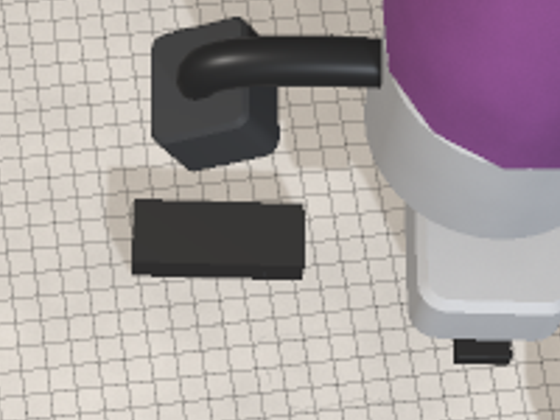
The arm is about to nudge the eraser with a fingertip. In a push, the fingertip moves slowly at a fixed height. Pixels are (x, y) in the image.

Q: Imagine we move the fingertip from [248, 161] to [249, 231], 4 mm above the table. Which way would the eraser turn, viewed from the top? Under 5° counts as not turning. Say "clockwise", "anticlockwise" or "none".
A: clockwise

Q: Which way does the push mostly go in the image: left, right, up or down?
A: down
